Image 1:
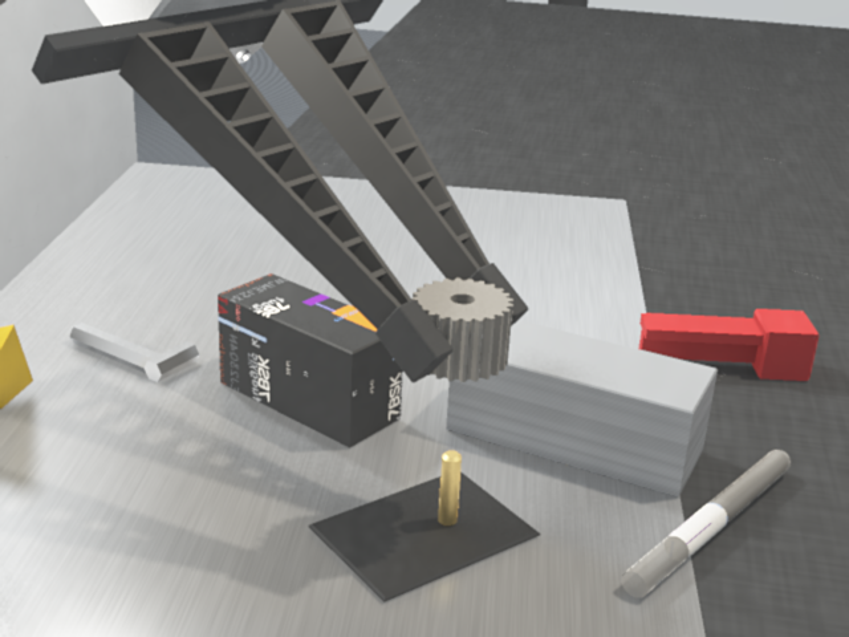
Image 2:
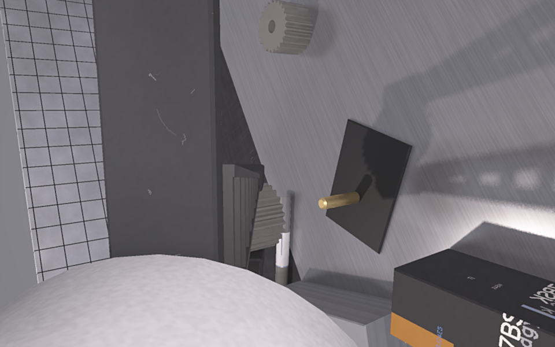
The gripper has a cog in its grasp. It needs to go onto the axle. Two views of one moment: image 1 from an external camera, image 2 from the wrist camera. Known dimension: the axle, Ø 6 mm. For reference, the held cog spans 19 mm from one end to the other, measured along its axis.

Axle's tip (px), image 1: x=452, y=454
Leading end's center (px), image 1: x=458, y=358
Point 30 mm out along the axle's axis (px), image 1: x=458, y=367
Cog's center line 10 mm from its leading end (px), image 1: x=460, y=327
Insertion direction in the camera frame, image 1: [-0.05, 0.90, 0.44]
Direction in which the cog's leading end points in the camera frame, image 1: [-0.05, 0.90, 0.44]
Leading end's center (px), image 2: x=266, y=214
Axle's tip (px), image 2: x=321, y=203
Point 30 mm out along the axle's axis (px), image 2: x=271, y=213
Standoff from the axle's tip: 33.0 mm
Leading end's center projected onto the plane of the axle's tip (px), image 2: x=321, y=203
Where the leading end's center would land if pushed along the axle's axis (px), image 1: x=452, y=454
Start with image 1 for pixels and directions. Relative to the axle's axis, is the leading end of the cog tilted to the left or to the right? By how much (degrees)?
Right, 0.1 deg
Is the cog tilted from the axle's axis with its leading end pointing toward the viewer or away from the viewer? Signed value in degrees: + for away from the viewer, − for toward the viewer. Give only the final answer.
0.1
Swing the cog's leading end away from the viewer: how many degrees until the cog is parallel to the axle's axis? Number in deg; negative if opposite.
-0.1
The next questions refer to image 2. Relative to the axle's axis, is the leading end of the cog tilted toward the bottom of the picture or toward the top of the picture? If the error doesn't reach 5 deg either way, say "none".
none
